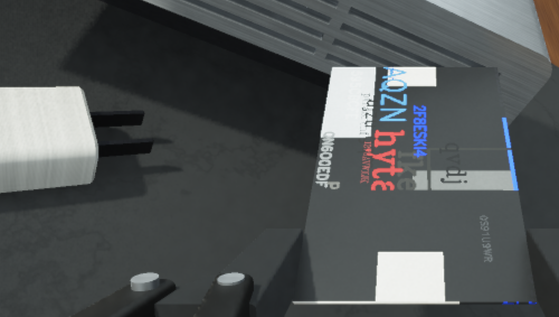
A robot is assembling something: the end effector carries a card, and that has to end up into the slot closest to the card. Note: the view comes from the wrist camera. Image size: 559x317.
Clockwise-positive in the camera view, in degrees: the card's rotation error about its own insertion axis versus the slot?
-28°

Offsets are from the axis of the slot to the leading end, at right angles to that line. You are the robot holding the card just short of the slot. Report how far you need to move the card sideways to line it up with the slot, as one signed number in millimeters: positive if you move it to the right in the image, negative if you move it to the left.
+1.2 mm

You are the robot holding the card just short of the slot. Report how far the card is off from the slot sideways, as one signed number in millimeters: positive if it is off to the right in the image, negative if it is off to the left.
-1.2 mm

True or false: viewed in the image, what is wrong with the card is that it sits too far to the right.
False
